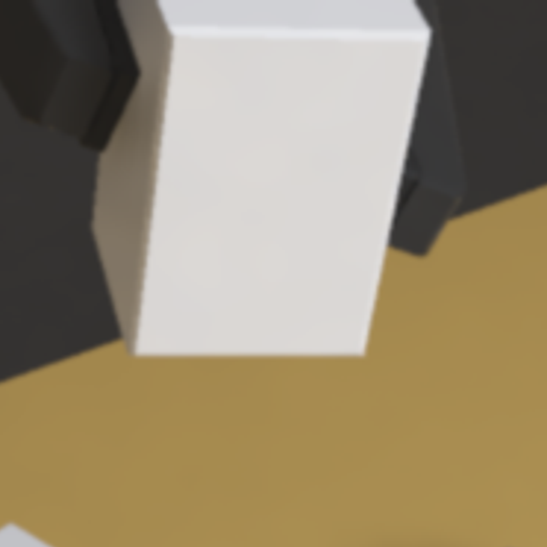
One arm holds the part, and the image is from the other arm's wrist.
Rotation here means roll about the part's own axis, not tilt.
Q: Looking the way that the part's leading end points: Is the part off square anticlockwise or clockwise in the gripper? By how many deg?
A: 19 degrees clockwise
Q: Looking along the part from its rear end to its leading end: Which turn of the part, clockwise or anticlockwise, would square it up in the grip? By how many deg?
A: 19 degrees anticlockwise
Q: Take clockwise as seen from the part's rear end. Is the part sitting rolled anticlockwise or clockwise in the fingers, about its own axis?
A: Clockwise
